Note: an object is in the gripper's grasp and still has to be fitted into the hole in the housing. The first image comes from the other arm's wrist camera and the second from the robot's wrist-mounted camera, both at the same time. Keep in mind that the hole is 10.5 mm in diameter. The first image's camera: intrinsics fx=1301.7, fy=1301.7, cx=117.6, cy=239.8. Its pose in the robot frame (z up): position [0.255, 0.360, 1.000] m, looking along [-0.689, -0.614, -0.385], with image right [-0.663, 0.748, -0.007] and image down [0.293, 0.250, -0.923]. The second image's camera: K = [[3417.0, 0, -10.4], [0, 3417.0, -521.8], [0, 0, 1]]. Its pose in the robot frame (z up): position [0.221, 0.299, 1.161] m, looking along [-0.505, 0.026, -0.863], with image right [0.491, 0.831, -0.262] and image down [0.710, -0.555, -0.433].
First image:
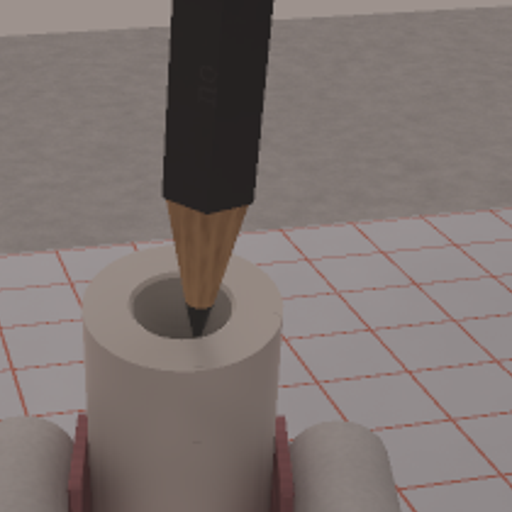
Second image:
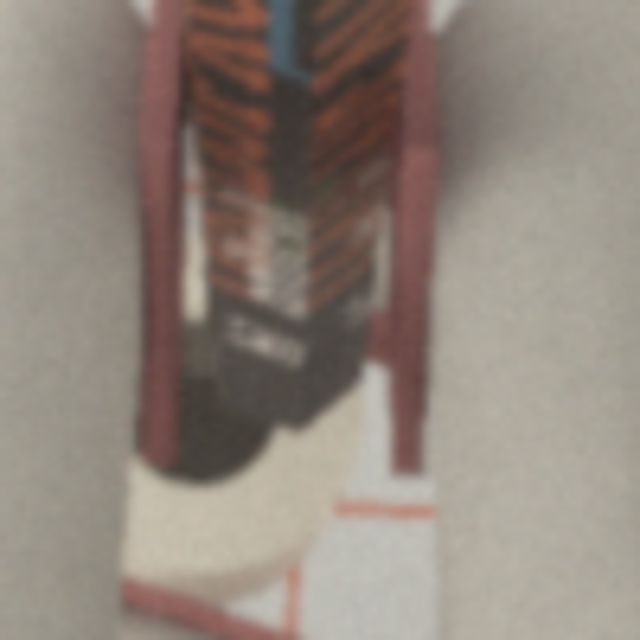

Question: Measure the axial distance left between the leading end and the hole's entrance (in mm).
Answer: 0 mm

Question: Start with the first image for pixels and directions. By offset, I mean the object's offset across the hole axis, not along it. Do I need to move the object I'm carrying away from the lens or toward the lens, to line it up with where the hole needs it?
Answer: I need to move it away from the lens.

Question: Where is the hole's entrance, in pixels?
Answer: (182, 304)

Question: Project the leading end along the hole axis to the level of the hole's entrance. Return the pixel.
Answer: (197, 336)

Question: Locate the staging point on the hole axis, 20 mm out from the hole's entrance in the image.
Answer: (183, 142)

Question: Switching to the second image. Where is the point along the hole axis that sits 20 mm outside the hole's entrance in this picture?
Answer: (202, 360)

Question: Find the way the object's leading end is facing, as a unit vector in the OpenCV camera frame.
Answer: [0.07, 0.42, 0.90]

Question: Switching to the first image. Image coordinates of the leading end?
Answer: (197, 334)

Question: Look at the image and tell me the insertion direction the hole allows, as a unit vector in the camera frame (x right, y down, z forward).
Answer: [0.02, 0.81, 0.59]

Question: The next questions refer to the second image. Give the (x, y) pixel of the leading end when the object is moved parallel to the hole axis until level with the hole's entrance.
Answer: (283, 404)

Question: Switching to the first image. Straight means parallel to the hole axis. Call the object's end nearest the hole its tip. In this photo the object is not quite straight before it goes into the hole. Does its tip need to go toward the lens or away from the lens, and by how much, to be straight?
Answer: Away from the lens, 3°

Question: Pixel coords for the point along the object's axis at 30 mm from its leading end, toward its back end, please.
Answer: (217, 68)

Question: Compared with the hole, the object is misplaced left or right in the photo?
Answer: Right

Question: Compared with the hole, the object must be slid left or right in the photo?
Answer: Left

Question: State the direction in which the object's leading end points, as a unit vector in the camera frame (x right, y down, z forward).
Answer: [-0.03, 0.83, 0.55]

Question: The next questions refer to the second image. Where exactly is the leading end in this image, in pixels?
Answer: (283, 404)

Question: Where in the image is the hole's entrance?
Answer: (199, 400)

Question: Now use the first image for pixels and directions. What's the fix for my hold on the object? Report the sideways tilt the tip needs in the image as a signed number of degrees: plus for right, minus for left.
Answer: 3°

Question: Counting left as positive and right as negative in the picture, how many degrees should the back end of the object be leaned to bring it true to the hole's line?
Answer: 3°

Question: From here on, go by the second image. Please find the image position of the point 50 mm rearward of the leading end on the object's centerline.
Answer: (286, 230)

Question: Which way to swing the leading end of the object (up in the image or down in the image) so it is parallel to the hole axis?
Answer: Up

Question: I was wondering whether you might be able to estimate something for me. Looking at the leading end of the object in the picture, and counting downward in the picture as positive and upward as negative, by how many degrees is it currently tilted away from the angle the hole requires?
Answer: +3°

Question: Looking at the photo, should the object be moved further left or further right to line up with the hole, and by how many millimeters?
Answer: Further left, 5 mm
